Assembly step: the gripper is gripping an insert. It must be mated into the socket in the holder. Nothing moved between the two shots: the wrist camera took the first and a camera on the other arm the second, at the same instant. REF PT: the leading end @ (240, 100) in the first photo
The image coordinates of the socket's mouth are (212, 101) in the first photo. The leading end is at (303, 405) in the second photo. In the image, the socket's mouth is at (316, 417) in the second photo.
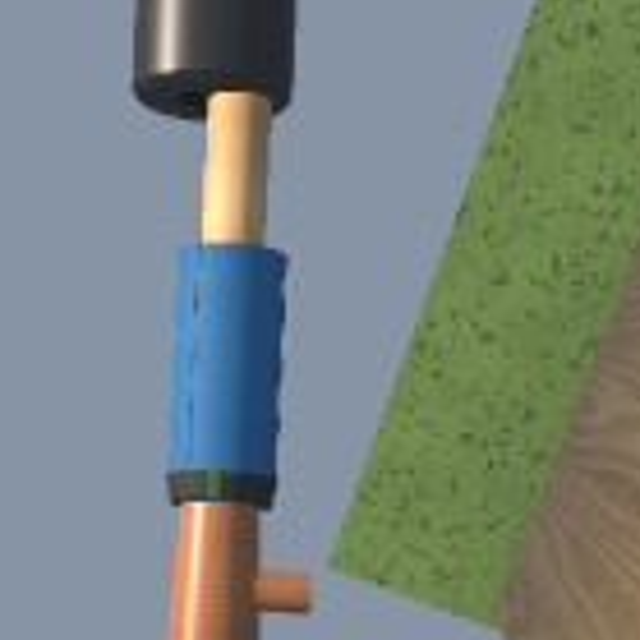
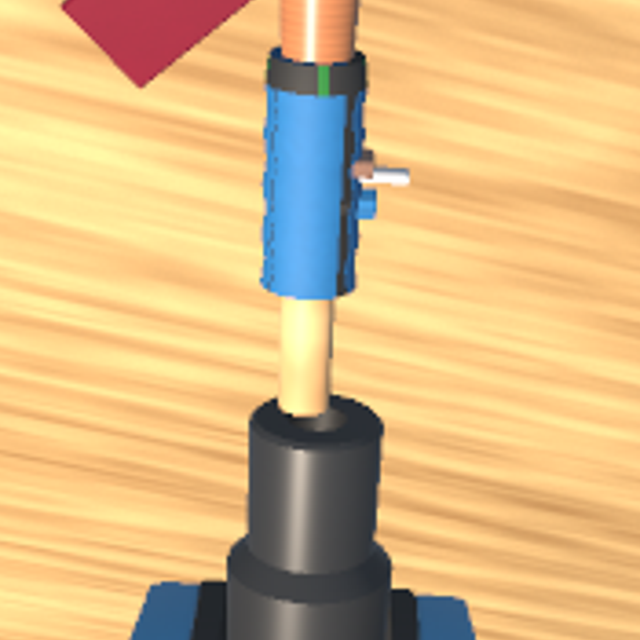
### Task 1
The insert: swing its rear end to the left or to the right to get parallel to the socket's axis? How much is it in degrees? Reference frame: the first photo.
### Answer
right, 1°
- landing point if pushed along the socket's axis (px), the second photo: (303, 407)
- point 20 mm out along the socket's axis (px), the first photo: (199, 427)
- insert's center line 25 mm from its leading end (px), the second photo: (317, 50)
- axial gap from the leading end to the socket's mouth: 0.2 mm
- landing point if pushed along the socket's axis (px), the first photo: (240, 98)
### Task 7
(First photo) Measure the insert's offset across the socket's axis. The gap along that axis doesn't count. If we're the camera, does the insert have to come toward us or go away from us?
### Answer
away from us
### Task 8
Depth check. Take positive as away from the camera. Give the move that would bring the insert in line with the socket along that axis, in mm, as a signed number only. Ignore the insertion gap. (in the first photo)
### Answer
+1.0
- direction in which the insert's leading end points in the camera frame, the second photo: [-0.04, 0.82, 0.58]
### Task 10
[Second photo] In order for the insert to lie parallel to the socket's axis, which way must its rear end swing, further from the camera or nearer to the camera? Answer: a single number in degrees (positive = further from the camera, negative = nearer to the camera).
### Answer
1
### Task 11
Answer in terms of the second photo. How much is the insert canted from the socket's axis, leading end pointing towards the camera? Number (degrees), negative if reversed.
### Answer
-1
